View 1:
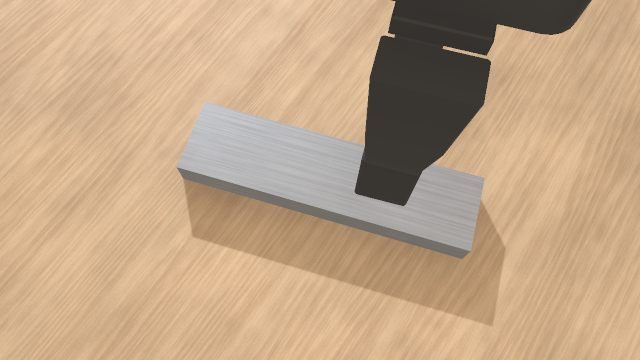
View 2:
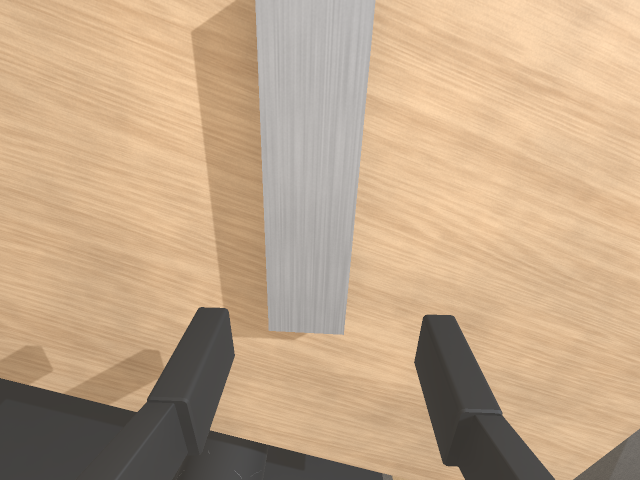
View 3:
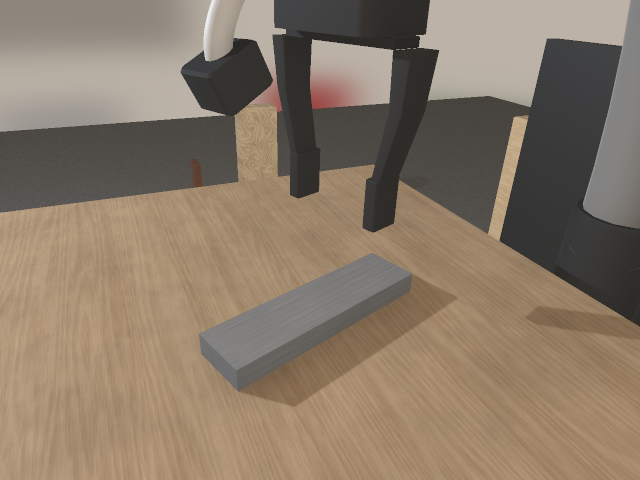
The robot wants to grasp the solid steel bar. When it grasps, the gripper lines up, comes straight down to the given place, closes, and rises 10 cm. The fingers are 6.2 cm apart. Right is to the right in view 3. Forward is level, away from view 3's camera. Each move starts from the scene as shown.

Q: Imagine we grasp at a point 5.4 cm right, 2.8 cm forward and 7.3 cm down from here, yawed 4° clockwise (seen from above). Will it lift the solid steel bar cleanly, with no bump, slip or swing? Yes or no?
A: No

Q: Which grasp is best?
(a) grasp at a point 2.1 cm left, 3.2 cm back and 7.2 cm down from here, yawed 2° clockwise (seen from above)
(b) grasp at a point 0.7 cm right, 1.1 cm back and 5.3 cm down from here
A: (a)

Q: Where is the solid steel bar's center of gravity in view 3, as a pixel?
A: (316, 309)

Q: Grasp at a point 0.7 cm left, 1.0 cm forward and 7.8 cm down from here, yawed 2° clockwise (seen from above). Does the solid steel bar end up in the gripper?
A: No

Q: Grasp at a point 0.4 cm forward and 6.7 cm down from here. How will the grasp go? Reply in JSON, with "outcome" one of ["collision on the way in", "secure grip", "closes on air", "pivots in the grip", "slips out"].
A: {"outcome": "collision on the way in"}

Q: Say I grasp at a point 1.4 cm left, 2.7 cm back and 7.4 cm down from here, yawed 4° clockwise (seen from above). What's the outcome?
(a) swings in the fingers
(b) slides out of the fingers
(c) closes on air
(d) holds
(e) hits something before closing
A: d

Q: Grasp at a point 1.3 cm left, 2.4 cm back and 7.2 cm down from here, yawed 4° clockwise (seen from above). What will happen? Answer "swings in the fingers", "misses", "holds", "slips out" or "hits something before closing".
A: holds
